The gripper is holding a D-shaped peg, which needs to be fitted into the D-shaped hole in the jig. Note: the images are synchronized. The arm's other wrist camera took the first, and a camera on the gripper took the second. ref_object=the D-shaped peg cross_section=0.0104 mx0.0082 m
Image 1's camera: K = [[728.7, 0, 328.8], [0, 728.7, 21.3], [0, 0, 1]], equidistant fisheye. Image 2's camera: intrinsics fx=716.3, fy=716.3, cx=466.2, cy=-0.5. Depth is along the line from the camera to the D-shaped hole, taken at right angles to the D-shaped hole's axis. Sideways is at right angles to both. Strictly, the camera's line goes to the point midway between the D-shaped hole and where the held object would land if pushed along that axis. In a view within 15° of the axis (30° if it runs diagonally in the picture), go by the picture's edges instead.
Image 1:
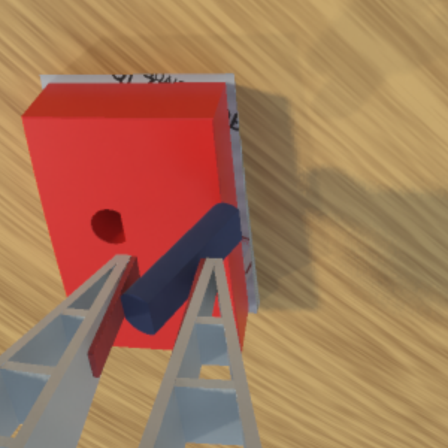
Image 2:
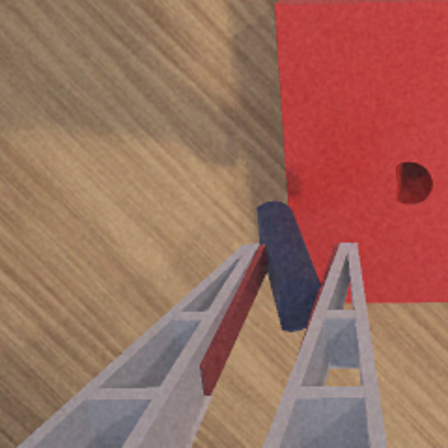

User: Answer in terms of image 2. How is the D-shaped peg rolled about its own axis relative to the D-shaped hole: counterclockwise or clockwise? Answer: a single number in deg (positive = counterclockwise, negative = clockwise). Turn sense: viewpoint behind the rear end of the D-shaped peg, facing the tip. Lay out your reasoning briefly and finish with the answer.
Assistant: Across its tip, its midline runs from [253, 226] to [289, 219]
Matched to the D-shaped hole, that would run from [253, 226] to [289, 219]
So it's rolled about 0°
Final answer: 0
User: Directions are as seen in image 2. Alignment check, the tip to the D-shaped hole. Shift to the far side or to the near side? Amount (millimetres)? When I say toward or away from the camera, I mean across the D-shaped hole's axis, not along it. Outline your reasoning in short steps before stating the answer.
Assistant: Image 2: tip at [271, 222], D-shaped hole at [409, 183]
Image 1: tip at [229, 221], D-shaped hole at [111, 227]
Let g be the gap along the axis, d the offset away from image 2's camera, and s the offset to the right in image 2
s ≈ -25.7 mm
In image 2 it looks 14.9 mm out along the axis: 0.42 g + 0.89 d + 0.16 s = 14.9
In image 1 it looks -12.5 mm out along the axis: 0.64 g - 0.76 d + 0.06 s = -12.5
Solving: g = 5.3 mm, d = 18.9 mm
Final answer: Near side, 18.9 mm
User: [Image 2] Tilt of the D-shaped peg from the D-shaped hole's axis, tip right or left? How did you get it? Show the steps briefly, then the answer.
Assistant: Tip at [271, 222]
30 mm back along its center line: [292, 290]
If it were straight, that would be at [225, 299]
The difference has a component of 57.5 px right
At about 5.35 px/mm, that's 57.5 / 5.35 = 10.7 mm
Its rear end leans asin(10.7 / 30) = 21° that way, so its tip points left
Final answer: Left
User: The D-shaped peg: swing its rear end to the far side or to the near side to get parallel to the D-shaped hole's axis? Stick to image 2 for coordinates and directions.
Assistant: Far side
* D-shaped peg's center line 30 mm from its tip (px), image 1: [154, 299]
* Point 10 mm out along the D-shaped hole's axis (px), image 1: [100, 251]
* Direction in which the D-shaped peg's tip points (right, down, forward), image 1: [0.41, -0.33, 0.85]
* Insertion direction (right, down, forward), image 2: [0.02, -0.17, 0.99]
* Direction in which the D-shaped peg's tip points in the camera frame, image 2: [-0.38, -0.14, 0.91]
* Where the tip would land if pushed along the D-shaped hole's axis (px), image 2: [278, 211]
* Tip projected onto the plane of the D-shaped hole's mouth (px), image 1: [232, 208]
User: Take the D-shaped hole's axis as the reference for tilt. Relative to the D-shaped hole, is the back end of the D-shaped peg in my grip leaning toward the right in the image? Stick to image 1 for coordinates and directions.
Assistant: No
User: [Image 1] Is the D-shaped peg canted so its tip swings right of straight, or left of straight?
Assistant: Right
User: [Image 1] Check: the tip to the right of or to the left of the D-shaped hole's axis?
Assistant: Right
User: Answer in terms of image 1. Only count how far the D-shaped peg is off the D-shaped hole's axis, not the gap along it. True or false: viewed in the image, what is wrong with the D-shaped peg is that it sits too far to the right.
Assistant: True
